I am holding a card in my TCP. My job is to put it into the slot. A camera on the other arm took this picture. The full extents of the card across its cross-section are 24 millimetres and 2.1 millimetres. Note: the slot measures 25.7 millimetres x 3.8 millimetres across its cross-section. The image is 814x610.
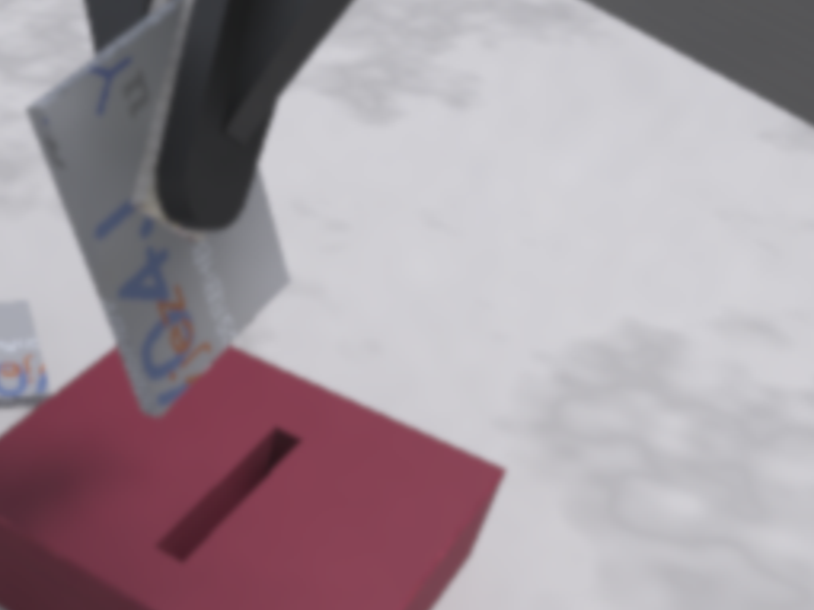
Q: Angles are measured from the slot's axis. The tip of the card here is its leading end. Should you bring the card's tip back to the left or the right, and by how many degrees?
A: The left, 23°

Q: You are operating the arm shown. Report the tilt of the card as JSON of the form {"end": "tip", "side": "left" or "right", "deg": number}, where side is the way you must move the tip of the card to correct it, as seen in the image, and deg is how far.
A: {"end": "tip", "side": "left", "deg": 23}

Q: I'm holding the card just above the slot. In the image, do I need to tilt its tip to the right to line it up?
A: No

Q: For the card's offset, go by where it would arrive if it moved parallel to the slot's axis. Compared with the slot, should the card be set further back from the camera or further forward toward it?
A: Further forward

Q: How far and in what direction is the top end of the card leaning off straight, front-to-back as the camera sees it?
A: 2° away from the camera

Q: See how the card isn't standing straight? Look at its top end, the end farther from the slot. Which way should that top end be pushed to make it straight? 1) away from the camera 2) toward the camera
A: 2

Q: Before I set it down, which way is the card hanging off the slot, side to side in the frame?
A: Left

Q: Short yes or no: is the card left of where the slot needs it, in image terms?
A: Yes
